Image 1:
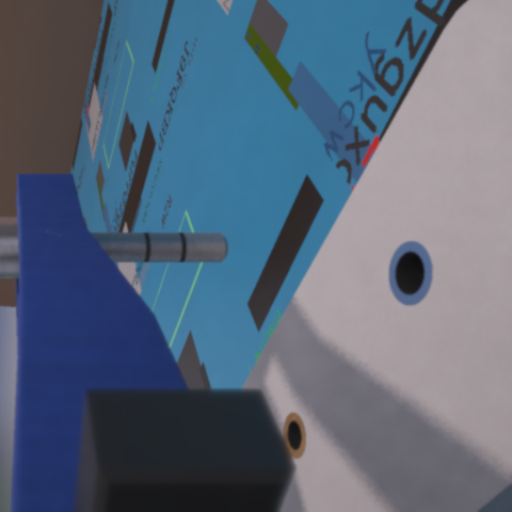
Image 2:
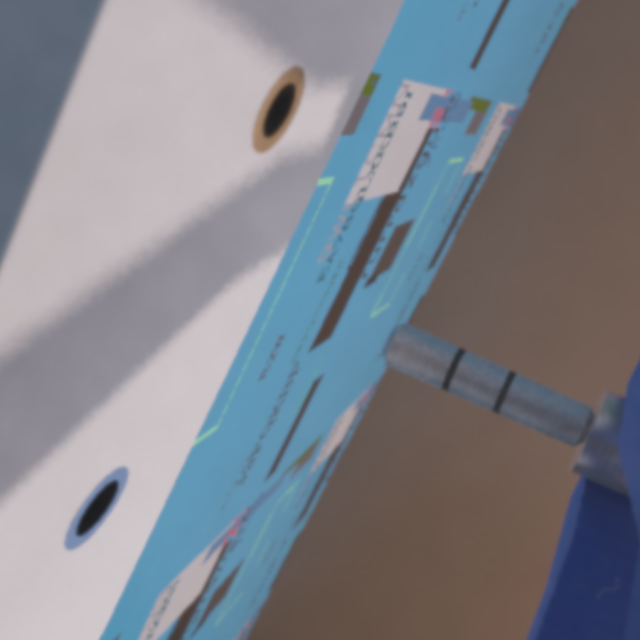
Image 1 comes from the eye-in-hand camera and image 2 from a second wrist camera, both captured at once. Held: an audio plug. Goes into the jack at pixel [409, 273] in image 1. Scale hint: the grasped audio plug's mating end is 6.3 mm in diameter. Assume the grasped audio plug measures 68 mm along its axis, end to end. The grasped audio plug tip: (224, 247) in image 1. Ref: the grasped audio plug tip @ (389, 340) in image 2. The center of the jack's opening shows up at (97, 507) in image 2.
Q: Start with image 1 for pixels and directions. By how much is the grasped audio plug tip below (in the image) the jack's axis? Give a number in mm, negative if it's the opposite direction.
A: -1.8
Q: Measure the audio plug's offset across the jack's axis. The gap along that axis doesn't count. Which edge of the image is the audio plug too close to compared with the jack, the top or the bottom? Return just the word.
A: top
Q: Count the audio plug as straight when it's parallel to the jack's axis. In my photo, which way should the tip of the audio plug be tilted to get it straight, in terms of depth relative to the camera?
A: Away from the camera
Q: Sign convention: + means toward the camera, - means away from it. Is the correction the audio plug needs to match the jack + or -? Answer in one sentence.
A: The correction is +.
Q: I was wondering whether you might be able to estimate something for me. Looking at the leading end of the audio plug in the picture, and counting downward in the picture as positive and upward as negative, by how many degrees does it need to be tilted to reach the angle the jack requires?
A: +5°
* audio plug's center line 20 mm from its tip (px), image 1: (130, 247)
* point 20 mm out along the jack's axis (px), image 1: (285, 262)
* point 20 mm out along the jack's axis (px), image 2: (275, 589)
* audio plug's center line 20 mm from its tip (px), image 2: (524, 400)
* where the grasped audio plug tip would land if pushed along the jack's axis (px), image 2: (286, 284)
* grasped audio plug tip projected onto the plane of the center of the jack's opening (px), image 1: (292, 253)
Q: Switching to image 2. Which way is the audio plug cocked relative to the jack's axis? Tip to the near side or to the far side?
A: far side
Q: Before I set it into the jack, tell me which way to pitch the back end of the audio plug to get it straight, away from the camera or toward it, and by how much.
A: Away from the camera by 3°
